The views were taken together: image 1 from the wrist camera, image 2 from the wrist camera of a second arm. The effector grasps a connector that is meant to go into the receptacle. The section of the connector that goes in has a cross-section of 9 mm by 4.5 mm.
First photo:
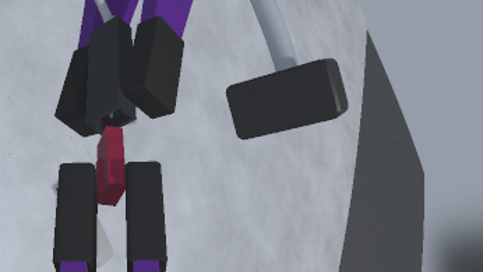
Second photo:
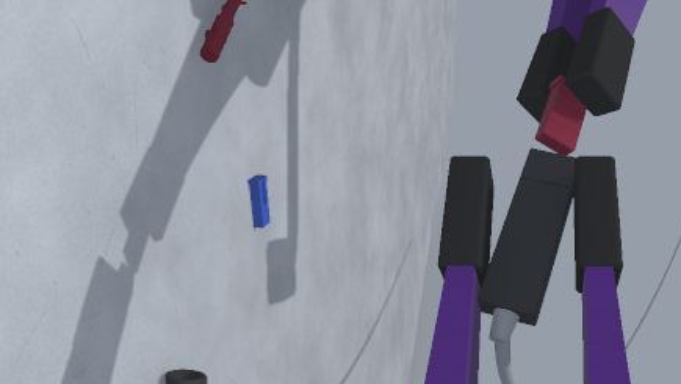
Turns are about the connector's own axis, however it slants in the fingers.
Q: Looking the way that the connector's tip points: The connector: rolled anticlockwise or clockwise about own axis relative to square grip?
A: Clockwise

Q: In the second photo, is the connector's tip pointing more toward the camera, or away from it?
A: Toward
